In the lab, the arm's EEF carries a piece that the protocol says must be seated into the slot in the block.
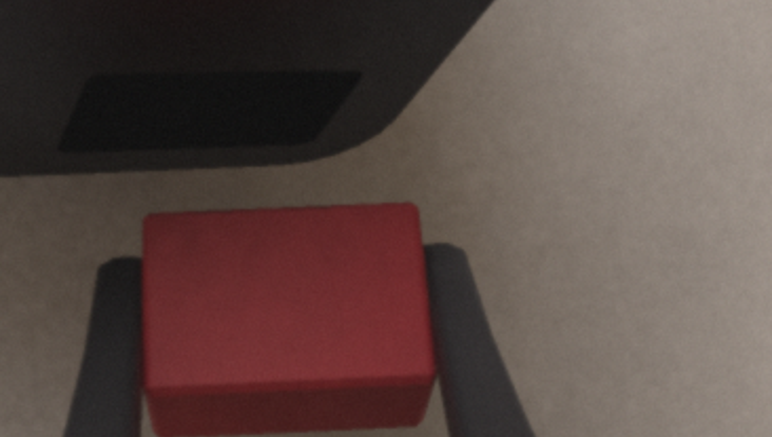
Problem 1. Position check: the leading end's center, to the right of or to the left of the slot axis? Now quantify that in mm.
Right, 5 mm
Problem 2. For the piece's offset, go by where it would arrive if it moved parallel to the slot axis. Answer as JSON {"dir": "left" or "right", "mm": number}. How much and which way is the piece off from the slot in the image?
{"dir": "right", "mm": 5}
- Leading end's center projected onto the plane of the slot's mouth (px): (255, 133)
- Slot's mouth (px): (210, 112)
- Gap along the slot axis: 14 mm
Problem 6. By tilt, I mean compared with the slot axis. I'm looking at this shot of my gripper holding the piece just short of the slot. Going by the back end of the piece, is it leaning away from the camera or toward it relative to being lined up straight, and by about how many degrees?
Toward the camera, 4°
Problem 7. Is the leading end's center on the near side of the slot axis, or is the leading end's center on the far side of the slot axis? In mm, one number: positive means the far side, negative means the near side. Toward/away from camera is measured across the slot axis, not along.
9
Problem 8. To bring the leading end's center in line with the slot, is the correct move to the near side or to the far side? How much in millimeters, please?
Near side, 9 mm
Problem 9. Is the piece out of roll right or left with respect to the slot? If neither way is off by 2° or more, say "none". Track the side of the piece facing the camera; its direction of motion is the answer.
Left
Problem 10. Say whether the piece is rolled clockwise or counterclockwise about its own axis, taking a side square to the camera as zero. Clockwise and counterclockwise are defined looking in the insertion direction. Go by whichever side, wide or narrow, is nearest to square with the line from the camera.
Clockwise
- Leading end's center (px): (279, 235)
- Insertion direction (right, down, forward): [-0.21, -0.90, 0.38]
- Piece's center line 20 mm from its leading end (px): (288, 389)
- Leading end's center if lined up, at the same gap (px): (233, 218)
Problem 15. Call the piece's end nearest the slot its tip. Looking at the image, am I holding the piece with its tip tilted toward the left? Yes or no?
No
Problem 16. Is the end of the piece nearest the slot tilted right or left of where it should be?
right
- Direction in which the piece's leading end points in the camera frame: [-0.05, -0.89, 0.45]
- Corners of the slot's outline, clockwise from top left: (89, 73), (368, 70), (311, 144), (54, 153)
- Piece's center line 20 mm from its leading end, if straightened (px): (315, 388)
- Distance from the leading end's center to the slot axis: 10 mm
